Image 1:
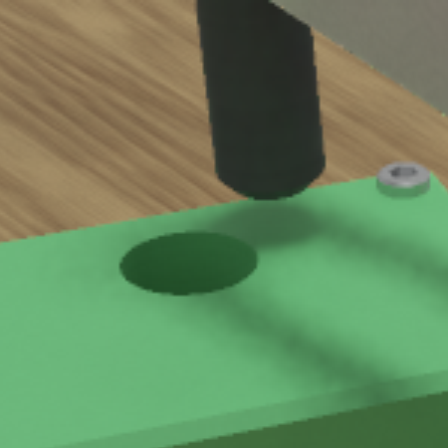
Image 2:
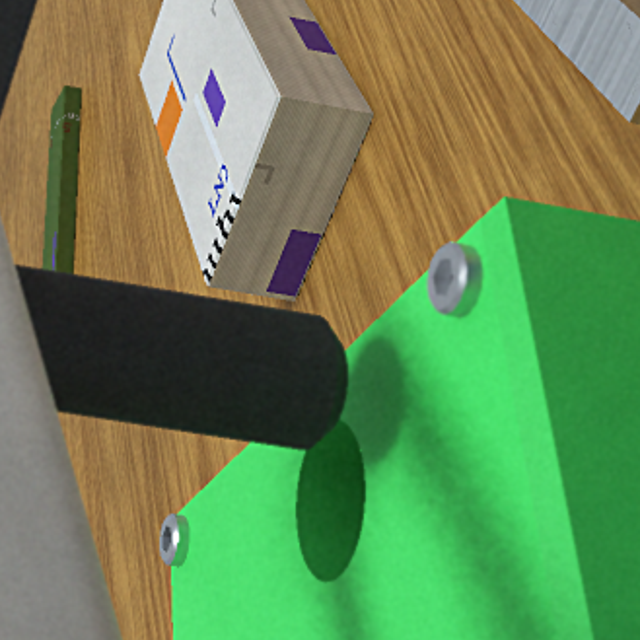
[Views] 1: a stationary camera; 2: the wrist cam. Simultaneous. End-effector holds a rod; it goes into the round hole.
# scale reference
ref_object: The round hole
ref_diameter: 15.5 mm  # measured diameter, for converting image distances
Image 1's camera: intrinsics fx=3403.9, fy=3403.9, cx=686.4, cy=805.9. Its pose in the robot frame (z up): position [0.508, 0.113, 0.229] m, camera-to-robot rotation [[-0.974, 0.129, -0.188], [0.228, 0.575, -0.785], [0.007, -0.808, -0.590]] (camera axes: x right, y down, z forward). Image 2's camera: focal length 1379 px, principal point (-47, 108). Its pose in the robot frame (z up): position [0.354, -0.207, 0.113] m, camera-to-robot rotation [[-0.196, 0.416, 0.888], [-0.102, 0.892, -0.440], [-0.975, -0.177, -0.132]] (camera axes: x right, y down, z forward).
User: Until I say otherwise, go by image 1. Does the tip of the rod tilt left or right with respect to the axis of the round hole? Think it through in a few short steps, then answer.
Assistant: Tip at (272, 183)
10 mm back along its center line: (263, 101)
If it were straight, that would be at (266, 102)
The difference has a component of 3.3 px left
At about 8.94 px/mm, that's 3.3 / 8.94 = 0.4 mm
Its tail end leans asin(0.4 / 10) = 2° that way, so its tip points right
Final answer: Right

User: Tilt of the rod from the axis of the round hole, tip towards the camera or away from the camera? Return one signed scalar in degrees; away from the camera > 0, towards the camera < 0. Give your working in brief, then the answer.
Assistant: If it were straight, the rod would be seen about 64° from end-on
It's seen about 65° from end-on
Its tail end leans 65 - 64 = 1° away from the camera, so its tip points towards the camera
Final answer: -1

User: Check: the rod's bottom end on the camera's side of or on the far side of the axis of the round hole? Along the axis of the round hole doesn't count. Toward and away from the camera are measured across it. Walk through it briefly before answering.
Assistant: Image 1: tip at (272, 183), round hole at (189, 263)
Image 2: tip at (328, 385), round hole at (328, 499)
Let g be the gap along the axis, d the offset away from image 1's camera, and s the offset to the right in image 1
s ≈ 10.1 mm
In image 1 it looks 8.3 mm out along the axis: 0.89 g + 0.45 d - 0.01 s = 8.3
In image 2 it looks -10.2 mm across the axis (down is positive): -0.99 d - 0.14 s = -10.2
Solving: g = 5.0 mm, d = 8.9 mm
Final answer: Far side

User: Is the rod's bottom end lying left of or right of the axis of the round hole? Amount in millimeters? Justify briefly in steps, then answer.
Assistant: Tip at (272, 183), round hole at (189, 263)
Gap along the axis ≈ 4.9 mm
Pushed straight in, it lands at (275, 222)
Its miss has a component of 89.2 px right
Scale that way ≈ 8.85 px/mm
Offset = 89.2 / 8.85 = 10.1 mm
Final answer: 10.1 mm right
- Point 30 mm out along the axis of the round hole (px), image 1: (166, 11)
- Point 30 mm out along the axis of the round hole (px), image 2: (32, 455)
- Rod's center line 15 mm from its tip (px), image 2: (173, 359)
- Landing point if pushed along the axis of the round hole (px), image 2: (378, 393)

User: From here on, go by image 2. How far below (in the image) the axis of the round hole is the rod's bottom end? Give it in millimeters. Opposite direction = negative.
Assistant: -10.5
